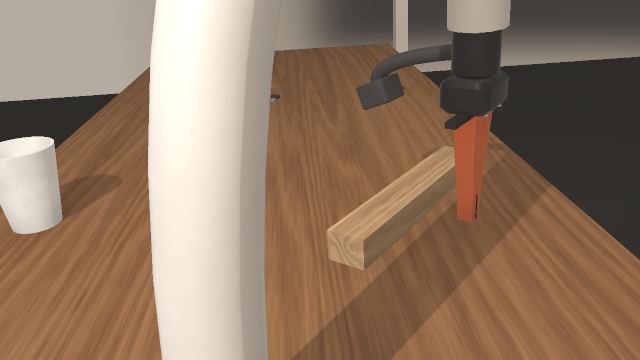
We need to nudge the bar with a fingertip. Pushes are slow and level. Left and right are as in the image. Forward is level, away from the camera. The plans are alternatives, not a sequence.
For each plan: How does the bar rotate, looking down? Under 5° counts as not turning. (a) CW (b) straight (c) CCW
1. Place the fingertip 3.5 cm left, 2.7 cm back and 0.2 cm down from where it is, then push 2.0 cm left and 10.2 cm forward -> b
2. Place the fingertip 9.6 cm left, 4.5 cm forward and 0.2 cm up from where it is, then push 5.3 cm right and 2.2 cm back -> c
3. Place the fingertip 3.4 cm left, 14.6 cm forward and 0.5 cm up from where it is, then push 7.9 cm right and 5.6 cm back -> a
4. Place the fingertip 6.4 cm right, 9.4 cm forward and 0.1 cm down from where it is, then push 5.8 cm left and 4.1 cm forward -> c
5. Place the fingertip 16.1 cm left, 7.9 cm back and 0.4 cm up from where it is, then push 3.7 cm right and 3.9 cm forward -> b
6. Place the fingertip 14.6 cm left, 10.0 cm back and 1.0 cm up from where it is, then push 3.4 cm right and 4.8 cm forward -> b
